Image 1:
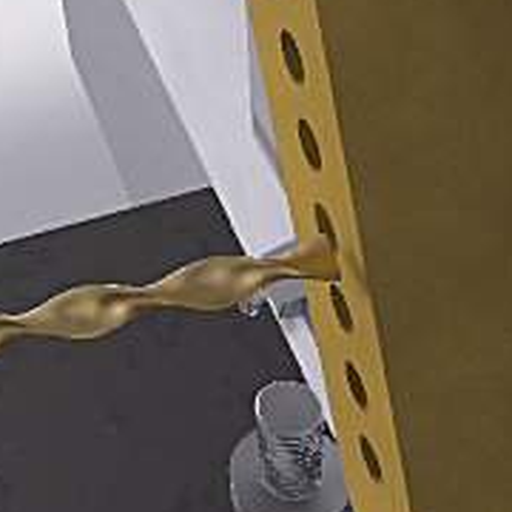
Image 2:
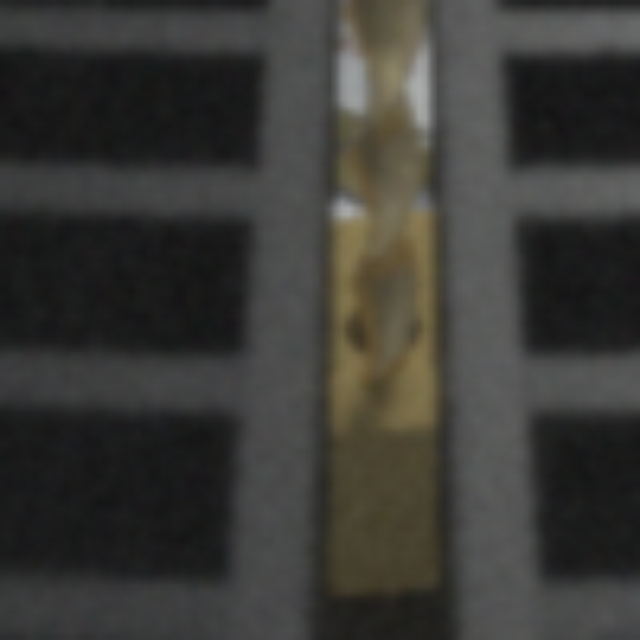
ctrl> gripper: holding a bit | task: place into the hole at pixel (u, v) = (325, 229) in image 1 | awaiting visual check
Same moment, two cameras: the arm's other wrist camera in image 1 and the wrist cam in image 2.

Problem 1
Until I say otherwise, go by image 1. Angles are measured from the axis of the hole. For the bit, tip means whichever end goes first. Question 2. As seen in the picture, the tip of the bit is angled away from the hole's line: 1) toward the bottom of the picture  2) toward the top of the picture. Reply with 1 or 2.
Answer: 1
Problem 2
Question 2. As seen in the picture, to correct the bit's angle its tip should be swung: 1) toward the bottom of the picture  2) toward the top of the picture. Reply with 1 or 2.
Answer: 2
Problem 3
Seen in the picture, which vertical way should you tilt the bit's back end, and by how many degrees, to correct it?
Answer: Down, 2°
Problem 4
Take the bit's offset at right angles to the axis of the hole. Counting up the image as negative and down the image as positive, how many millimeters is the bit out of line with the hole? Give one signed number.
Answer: +2.3 mm
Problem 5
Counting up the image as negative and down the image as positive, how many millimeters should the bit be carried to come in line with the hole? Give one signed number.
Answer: -2.3 mm
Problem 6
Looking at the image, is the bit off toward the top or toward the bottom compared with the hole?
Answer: It's off toward the bottom of the image.
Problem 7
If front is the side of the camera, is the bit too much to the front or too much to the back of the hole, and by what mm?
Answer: Too much to the front, 3.8 mm.
